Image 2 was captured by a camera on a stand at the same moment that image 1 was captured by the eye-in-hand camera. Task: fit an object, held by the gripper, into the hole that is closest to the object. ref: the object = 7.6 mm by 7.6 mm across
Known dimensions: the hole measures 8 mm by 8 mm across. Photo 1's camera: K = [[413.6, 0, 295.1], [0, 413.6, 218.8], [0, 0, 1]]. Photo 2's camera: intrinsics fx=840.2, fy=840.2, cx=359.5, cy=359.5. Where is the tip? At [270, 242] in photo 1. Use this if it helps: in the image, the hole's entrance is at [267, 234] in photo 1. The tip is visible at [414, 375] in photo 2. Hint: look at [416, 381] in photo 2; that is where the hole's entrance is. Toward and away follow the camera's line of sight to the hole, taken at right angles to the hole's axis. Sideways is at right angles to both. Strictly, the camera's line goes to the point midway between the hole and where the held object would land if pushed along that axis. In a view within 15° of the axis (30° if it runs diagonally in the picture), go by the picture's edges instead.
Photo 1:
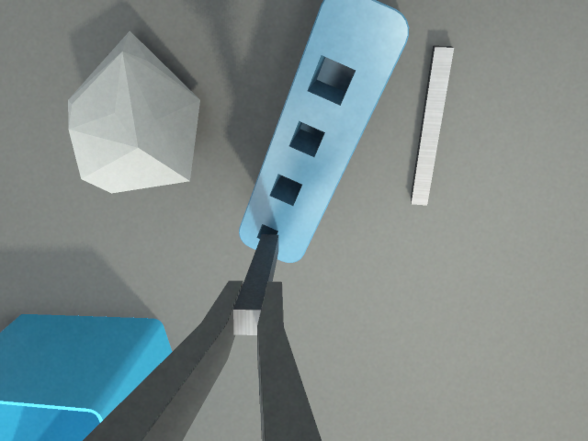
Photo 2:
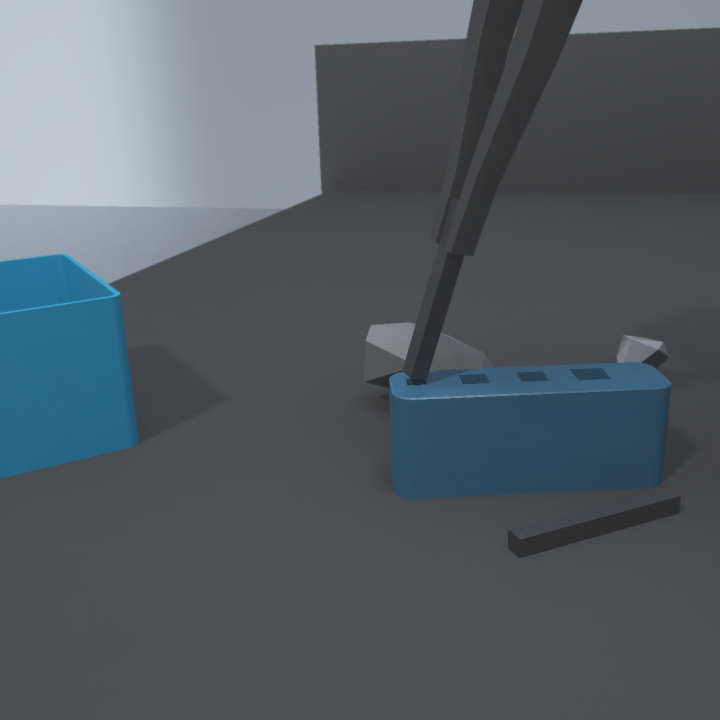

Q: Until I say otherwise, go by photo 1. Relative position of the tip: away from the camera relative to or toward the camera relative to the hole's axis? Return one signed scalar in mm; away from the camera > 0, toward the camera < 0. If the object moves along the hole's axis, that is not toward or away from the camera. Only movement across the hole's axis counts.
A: 0.9
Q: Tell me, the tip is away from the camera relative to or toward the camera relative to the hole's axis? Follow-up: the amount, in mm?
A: Away, 0.9 mm
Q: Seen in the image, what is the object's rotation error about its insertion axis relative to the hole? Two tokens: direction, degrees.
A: anticlockwise 22
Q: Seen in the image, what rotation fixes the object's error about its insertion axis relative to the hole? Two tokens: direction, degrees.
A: clockwise 22
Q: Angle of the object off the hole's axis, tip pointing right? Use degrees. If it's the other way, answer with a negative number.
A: -3
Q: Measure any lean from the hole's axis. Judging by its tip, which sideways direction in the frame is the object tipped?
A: Left
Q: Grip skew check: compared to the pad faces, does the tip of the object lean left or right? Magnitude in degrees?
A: 0 deg
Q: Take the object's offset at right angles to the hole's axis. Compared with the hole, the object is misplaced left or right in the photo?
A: Right
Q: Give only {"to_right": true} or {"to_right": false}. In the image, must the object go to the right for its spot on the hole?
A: {"to_right": false}
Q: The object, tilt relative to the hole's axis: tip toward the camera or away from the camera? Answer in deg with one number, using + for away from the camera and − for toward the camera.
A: 16
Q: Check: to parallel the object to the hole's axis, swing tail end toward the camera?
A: No
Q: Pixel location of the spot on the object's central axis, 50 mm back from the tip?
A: [257, 289]
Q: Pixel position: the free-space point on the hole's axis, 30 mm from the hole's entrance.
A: [248, 272]
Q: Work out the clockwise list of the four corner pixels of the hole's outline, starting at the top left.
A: [262, 223], [278, 231], [272, 244], [256, 237]
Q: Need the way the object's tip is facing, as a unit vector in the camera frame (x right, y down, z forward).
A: [0.03, -0.25, 0.97]
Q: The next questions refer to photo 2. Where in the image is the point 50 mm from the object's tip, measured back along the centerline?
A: [448, 258]
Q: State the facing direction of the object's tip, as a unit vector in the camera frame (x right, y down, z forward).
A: [-0.24, 0.90, 0.36]
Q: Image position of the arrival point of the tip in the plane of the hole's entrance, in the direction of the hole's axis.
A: [414, 383]
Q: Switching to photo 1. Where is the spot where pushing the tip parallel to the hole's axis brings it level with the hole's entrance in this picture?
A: [272, 238]
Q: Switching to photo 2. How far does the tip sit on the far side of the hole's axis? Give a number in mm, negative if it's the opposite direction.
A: -2.8
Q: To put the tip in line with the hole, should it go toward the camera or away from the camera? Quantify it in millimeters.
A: Away, 2.8 mm
